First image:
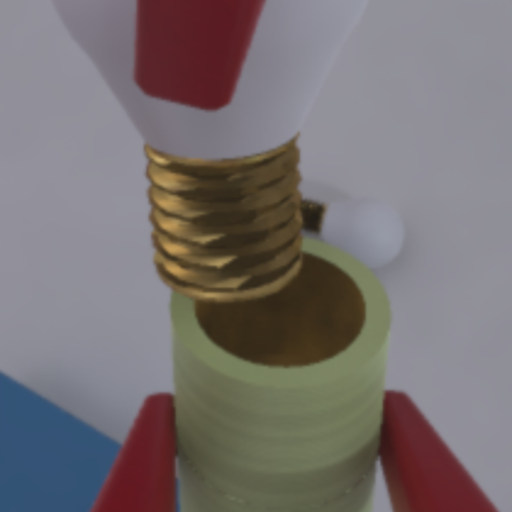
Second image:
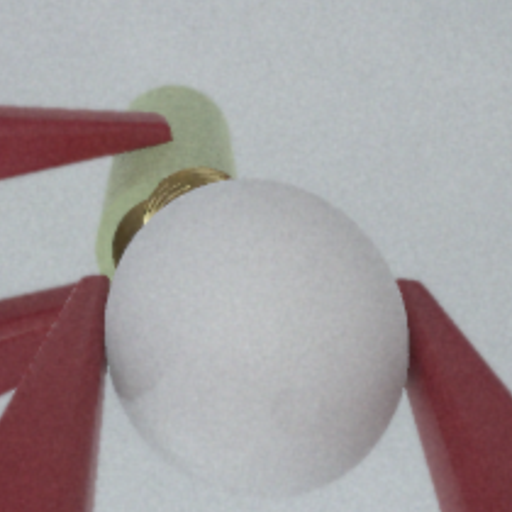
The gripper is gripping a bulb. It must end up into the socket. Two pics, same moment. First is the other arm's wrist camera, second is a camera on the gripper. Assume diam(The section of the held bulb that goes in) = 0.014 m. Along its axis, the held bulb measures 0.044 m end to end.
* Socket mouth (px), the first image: (278, 303)
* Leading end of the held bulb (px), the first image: (228, 264)
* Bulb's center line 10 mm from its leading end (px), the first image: (222, 166)
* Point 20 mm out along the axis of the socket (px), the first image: (283, 112)
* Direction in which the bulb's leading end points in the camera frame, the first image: [0.08, 0.94, 0.33]
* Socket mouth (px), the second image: (171, 251)
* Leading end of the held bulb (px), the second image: (196, 218)
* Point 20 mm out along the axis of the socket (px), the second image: (170, 333)
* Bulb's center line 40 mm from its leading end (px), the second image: (279, 381)
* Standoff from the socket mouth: 1 mm
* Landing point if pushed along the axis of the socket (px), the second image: (196, 214)
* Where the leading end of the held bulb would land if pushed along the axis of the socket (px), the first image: (228, 274)
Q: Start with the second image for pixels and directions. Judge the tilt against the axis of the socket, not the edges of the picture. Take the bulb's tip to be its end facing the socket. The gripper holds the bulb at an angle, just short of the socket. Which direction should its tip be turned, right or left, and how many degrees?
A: Right, 8.9 degrees
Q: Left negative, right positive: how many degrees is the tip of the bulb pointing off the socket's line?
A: -8.9°
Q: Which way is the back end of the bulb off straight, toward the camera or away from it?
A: Toward the camera, by 3.7°.
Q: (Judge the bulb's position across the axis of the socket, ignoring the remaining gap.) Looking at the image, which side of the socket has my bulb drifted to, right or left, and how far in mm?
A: Right, 3 mm
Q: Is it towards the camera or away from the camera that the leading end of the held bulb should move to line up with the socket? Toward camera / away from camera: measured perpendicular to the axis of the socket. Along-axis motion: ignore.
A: Away
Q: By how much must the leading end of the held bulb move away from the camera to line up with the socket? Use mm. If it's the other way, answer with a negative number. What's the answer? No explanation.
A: +5
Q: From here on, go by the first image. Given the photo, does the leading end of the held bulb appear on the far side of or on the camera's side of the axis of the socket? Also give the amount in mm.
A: Far side, 4 mm
